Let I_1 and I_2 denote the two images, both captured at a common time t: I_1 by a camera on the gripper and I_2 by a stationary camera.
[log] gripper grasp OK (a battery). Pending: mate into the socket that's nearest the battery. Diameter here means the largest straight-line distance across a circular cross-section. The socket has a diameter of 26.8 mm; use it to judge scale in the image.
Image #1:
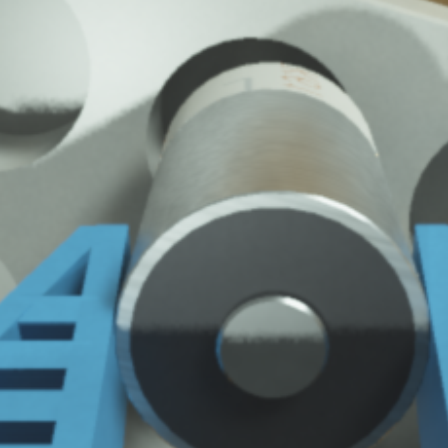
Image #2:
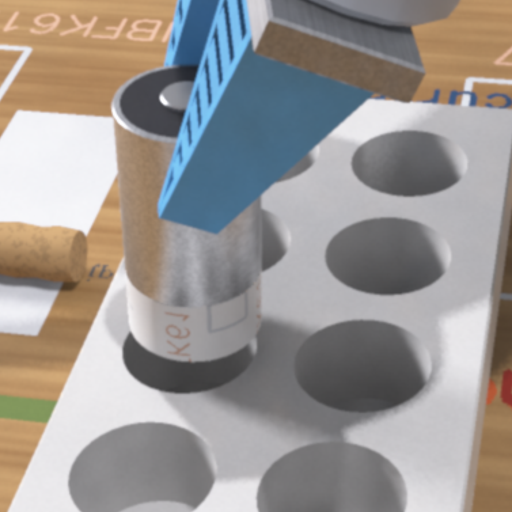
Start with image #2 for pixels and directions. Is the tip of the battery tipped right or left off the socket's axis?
Left

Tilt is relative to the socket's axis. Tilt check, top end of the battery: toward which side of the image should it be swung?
Left

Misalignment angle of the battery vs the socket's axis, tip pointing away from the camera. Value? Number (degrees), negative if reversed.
0

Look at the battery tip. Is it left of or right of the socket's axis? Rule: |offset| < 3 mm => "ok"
ok

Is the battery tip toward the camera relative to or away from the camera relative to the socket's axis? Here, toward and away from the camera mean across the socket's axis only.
Away
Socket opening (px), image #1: [252, 143]
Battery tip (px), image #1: [268, 167]
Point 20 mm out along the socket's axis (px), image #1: [250, 183]
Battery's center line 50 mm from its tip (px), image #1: [272, 343]
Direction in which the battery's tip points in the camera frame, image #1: [0.00, -0.31, 0.95]
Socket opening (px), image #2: [189, 347]
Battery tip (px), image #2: [195, 319]
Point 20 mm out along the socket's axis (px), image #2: [180, 268]
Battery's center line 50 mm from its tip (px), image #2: [186, 100]
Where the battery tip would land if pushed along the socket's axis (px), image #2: [198, 339]
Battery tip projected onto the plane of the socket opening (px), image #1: [268, 157]

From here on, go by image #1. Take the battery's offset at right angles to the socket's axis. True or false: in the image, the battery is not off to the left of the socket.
True

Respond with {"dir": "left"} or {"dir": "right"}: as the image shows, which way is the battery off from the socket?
{"dir": "right"}
